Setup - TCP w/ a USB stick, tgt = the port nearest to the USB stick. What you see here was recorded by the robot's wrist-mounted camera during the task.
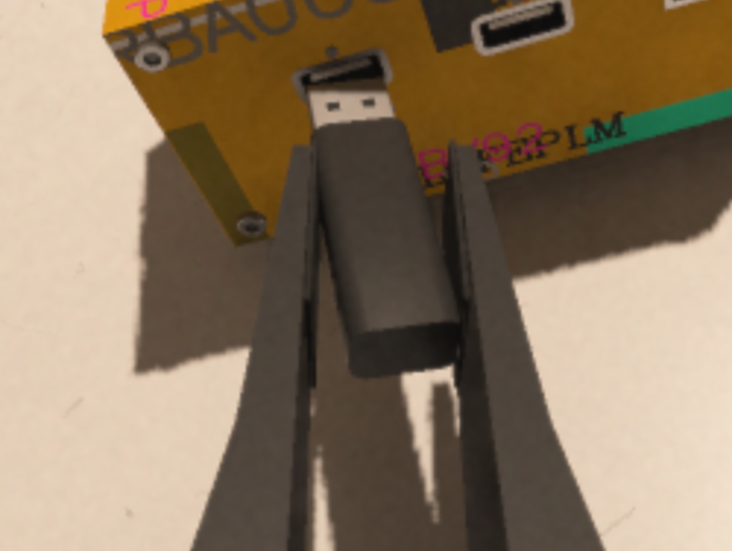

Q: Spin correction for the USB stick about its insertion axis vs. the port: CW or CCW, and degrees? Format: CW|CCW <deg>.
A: CCW 17
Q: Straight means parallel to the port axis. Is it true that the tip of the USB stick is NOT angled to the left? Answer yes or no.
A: no
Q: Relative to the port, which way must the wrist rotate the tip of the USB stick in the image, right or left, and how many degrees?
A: Right, 4 degrees
